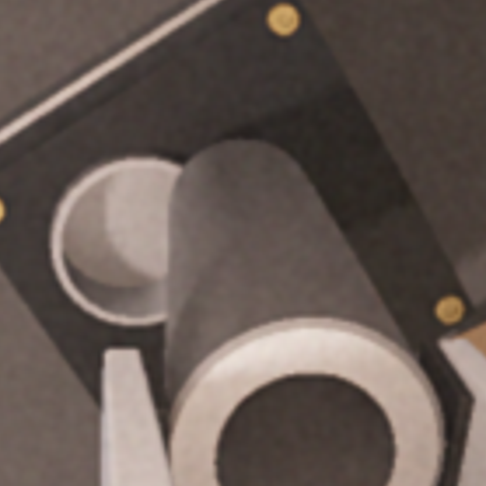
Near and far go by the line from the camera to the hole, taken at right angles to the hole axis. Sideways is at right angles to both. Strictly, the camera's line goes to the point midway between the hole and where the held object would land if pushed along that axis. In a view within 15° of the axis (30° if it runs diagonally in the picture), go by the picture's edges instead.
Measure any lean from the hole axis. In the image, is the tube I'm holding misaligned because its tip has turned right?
Yes
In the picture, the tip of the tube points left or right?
right
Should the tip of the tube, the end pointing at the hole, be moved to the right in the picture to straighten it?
No
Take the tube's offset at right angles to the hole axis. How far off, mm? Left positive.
-22.0 mm
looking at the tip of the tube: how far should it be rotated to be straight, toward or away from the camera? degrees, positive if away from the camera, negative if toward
-8°
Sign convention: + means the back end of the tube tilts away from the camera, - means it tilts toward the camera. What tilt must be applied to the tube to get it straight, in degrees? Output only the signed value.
+8
